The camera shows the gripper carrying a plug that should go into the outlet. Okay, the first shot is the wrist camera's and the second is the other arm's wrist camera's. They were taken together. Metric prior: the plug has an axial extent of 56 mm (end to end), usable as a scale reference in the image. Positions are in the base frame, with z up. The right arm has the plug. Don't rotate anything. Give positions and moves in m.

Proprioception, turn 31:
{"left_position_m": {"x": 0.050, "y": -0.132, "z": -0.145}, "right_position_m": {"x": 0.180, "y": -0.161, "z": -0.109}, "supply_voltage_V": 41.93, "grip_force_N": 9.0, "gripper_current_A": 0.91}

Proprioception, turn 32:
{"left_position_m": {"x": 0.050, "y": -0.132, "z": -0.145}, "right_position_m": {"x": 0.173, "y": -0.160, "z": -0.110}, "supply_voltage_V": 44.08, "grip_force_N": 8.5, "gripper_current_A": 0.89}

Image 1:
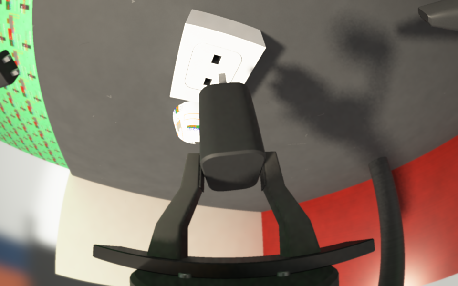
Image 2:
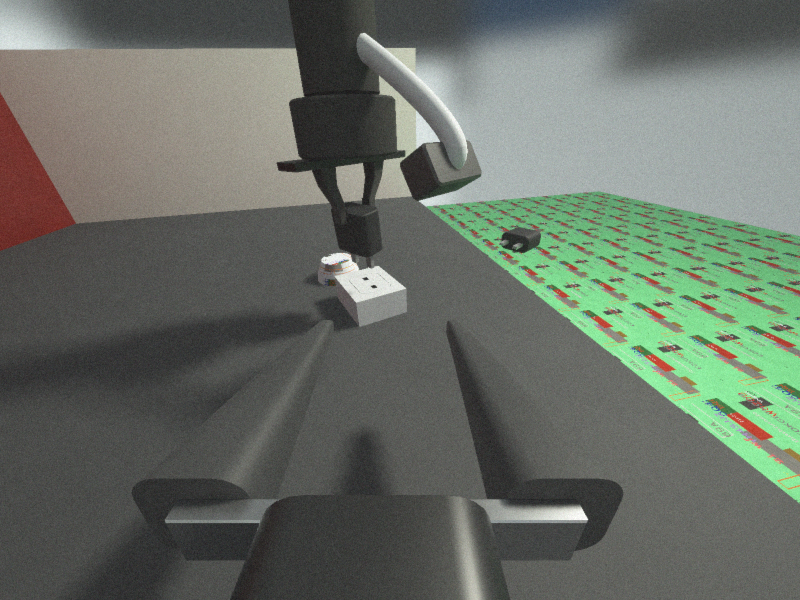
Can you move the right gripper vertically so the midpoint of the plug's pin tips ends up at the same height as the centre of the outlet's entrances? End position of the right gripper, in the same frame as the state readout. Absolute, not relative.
{"x": 0.173, "y": -0.160, "z": -0.134}
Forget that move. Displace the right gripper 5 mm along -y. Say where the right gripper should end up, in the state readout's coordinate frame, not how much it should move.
{"x": 0.173, "y": -0.165, "z": -0.110}
